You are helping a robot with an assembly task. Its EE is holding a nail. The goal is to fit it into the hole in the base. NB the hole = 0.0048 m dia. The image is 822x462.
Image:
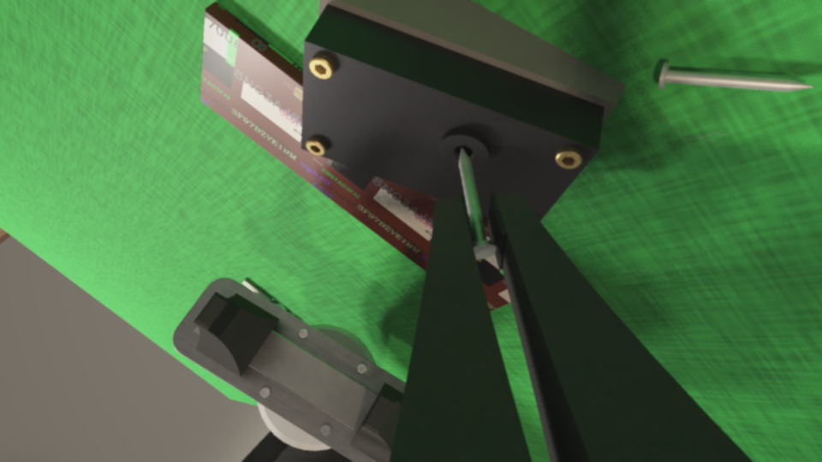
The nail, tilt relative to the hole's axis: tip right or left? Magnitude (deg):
22 degrees left
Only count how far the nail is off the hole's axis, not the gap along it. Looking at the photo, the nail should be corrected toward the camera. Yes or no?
No
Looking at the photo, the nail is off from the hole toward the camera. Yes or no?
Yes
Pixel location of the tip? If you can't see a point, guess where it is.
(462, 148)
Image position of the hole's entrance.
(463, 153)
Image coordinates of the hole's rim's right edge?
(471, 155)
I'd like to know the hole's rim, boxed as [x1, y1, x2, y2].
[455, 147, 472, 159]
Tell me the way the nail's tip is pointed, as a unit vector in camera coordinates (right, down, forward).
[-0.10, -0.84, 0.53]
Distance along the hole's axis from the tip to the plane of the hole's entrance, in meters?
0.0034 m
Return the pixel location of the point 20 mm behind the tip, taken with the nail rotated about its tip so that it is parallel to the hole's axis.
(443, 207)
